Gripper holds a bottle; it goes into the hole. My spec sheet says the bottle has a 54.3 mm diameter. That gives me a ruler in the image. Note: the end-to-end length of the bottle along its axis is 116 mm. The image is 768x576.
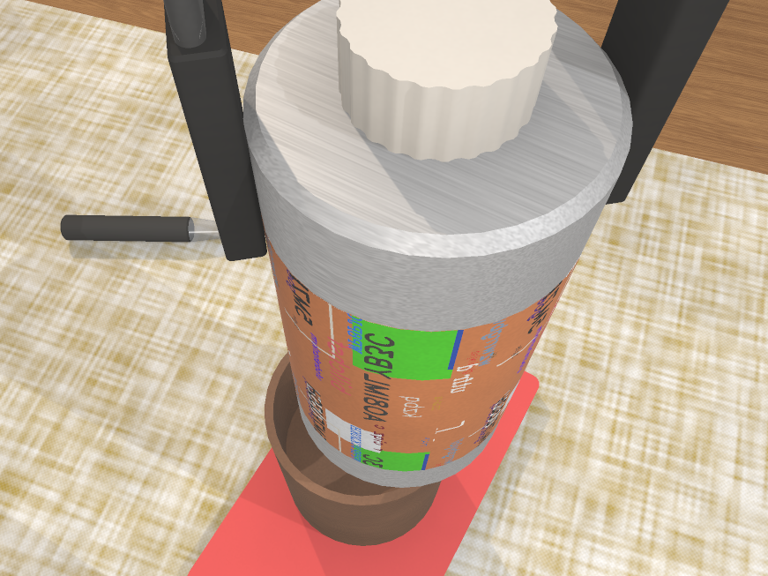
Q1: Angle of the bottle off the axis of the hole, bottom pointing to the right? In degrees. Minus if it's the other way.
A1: -1
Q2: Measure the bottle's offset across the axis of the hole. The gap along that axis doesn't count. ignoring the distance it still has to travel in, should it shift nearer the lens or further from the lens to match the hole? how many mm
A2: further from the lens, 6.4 mm
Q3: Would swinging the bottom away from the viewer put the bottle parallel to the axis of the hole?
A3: Yes
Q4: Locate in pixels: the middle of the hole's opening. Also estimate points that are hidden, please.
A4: [362, 405]
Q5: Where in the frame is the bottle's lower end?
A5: [398, 389]
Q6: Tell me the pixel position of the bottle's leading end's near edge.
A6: [396, 481]
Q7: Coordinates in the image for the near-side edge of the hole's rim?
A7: [357, 495]
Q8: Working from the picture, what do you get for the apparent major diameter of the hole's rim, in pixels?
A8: 178
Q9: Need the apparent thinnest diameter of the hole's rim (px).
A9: 168
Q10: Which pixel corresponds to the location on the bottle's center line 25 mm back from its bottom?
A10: [404, 347]
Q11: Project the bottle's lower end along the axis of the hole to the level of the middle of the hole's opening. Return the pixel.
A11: [394, 427]
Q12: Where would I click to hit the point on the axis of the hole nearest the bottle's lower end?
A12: [361, 365]
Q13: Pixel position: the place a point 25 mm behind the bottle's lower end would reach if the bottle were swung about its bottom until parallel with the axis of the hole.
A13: [403, 350]
